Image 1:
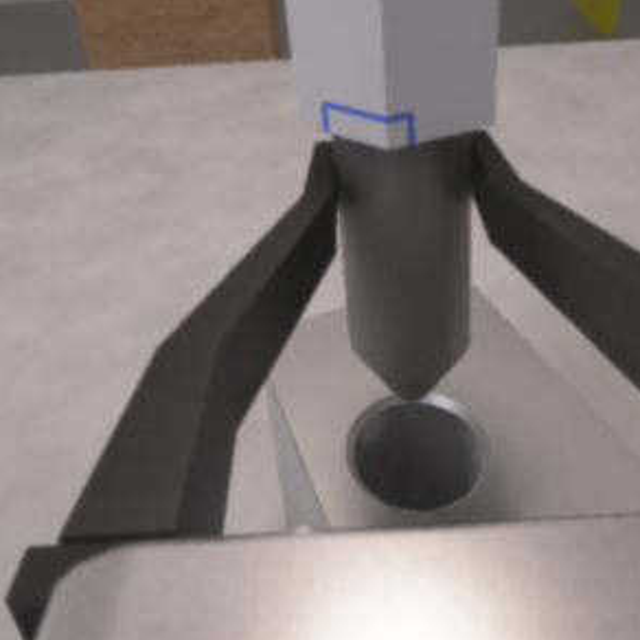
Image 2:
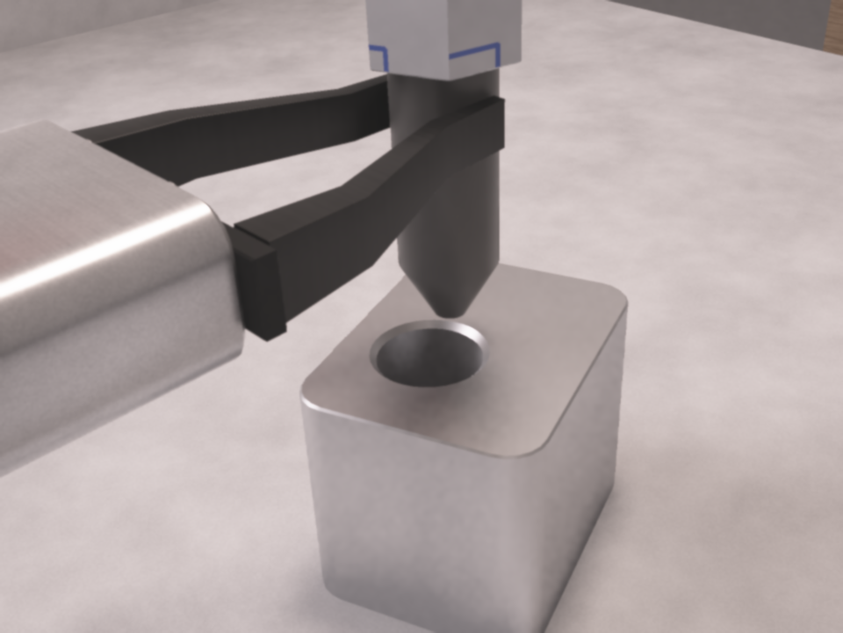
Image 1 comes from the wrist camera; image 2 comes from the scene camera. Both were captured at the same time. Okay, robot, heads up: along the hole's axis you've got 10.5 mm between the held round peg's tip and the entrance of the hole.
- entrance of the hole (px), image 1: (416, 446)
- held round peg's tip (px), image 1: (411, 387)
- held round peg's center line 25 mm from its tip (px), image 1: (408, 311)
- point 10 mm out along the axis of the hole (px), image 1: (415, 417)
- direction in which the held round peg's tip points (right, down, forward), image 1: [0.08, 0.90, 0.43]
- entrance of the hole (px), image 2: (429, 351)
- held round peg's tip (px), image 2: (450, 310)
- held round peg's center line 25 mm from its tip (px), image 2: (448, 237)
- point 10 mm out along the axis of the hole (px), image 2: (428, 324)
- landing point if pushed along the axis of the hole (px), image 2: (451, 339)
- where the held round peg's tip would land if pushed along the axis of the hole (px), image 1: (412, 416)

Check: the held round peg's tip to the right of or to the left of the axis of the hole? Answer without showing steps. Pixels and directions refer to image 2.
right

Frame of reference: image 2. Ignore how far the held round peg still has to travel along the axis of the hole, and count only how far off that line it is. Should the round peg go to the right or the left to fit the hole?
It should go to the left.

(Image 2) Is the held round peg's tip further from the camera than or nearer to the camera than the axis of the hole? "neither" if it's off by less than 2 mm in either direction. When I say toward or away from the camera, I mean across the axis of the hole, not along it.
further

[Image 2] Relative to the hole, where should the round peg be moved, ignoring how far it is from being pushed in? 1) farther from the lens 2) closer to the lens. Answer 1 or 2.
2
